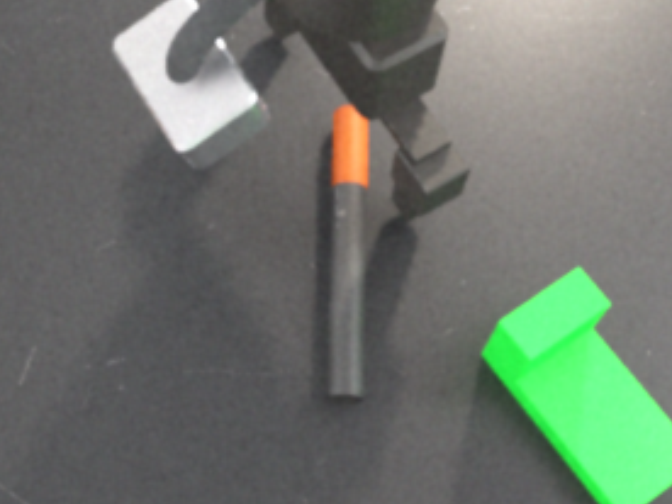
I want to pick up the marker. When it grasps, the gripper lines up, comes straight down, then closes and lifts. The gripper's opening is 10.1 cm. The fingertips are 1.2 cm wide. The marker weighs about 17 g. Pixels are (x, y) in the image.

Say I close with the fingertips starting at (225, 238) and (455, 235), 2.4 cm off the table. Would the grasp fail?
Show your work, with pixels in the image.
Way in: clear.
Between the pads: nothing. They close 0.8 cm short of it.
Answer: Yes
